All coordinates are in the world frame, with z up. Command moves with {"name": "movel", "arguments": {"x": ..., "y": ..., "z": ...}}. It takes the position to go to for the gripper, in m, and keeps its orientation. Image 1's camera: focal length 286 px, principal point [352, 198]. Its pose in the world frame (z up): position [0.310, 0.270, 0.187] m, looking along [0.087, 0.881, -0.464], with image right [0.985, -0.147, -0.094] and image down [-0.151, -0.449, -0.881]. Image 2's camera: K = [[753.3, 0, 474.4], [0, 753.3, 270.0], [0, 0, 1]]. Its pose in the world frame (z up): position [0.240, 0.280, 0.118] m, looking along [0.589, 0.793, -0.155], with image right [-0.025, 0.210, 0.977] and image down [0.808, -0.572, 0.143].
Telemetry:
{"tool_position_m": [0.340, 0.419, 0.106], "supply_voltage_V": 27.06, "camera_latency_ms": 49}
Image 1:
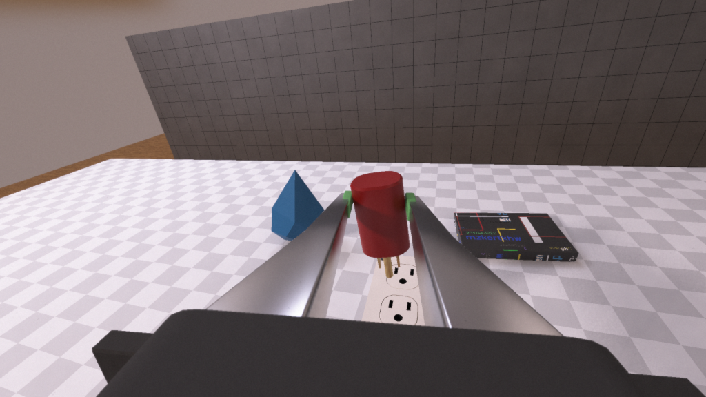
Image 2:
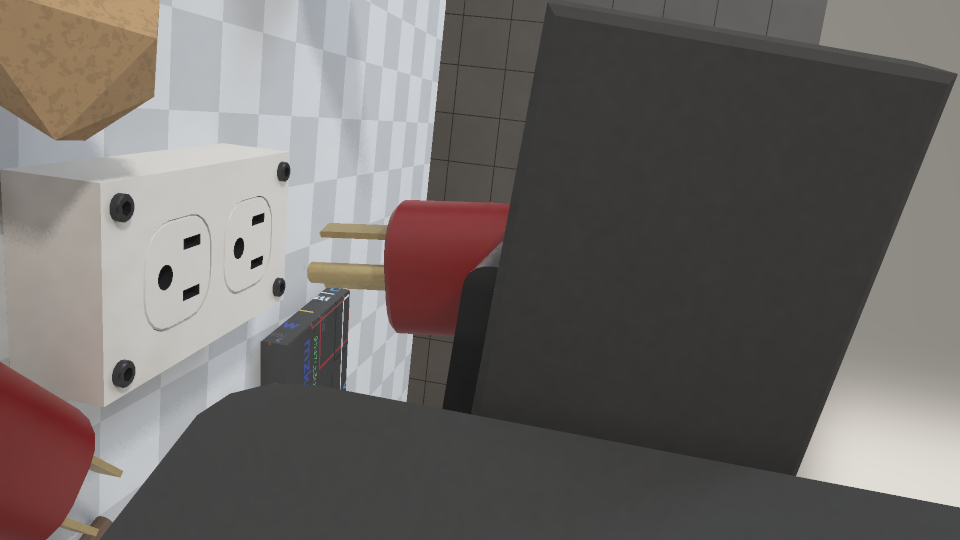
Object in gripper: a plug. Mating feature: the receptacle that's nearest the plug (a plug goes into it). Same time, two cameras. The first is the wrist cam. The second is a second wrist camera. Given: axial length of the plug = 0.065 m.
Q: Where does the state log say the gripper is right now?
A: [0.340, 0.419, 0.106]

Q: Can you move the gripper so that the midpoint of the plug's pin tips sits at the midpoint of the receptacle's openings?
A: {"name": "movel", "arguments": {"x": 0.344, "y": 0.413, "z": 0.073}}

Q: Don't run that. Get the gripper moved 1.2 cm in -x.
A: {"name": "movel", "arguments": {"x": 0.328, "y": 0.419, "z": 0.106}}
